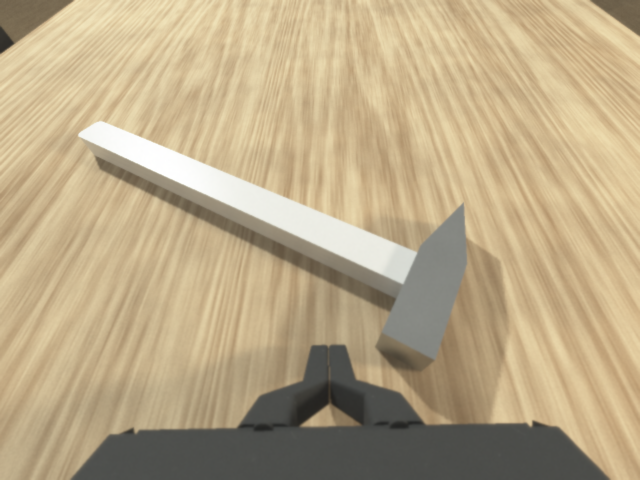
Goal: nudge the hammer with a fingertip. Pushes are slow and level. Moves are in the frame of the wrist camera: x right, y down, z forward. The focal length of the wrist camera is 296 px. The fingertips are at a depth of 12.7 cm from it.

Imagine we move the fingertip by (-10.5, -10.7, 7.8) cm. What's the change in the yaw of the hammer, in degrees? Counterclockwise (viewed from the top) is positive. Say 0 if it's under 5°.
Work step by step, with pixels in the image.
The push goes from (328, 356) to (174, 157).
In the image, it goes mostly up.
The center of mass is at (386, 268).
The push's line passes left of the center of mass.
Pushing up, left of the center of mass, turns it clockwise.
Answer: -9

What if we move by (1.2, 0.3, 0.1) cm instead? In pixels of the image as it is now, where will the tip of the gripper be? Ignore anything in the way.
(356, 362)
